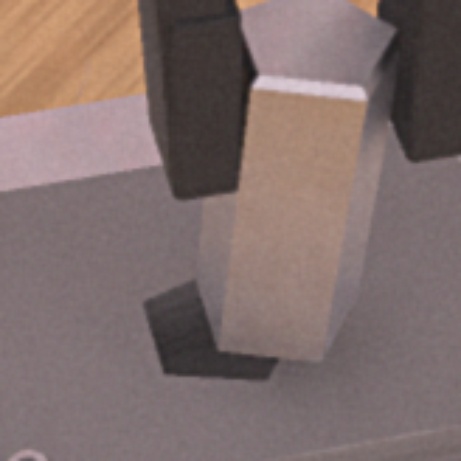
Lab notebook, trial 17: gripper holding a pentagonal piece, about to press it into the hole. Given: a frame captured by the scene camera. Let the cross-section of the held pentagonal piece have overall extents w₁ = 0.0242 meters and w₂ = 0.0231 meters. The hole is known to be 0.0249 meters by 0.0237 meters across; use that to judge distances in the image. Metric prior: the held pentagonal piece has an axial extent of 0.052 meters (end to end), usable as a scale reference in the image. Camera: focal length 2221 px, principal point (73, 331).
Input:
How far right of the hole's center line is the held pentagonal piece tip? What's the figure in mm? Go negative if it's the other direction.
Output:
7.8
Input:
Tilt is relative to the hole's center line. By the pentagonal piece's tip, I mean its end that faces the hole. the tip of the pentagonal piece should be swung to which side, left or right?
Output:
right
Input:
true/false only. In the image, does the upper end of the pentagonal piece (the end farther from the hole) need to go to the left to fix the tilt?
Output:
true
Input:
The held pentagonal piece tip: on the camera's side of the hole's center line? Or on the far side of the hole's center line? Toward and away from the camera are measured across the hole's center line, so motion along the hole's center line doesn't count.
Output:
Camera's side
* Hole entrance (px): (220, 326)
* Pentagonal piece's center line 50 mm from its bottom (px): (312, 50)
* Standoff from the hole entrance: 5.8 mm
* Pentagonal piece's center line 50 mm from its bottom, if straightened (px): (281, 54)
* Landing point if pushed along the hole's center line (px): (272, 338)
